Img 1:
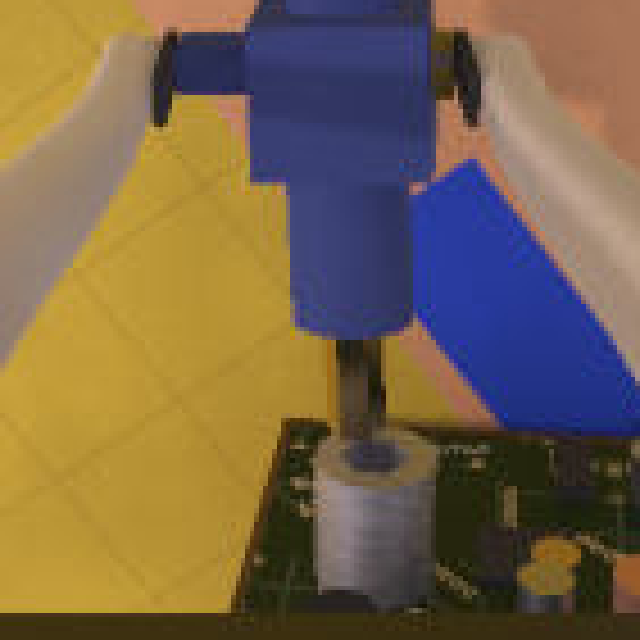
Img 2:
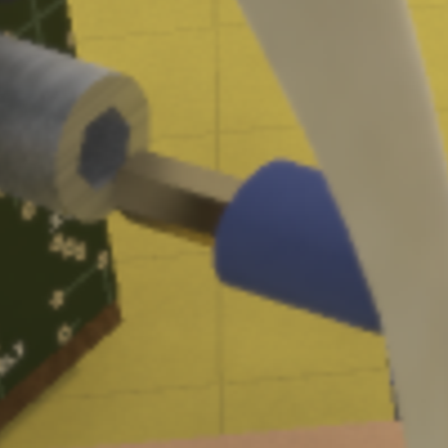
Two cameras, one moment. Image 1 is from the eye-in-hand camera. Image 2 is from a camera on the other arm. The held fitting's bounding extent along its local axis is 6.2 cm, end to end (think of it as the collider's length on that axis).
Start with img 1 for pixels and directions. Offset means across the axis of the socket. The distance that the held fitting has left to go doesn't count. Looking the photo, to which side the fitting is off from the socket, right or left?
Left

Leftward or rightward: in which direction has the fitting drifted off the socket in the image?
Leftward

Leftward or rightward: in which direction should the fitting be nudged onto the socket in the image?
Rightward

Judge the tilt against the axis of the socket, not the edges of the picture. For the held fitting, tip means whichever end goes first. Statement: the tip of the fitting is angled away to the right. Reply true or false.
true

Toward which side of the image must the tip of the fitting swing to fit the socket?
Left

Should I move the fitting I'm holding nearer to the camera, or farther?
I should move it nearer.

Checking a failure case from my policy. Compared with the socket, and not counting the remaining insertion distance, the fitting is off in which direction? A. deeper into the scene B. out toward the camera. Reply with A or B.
A
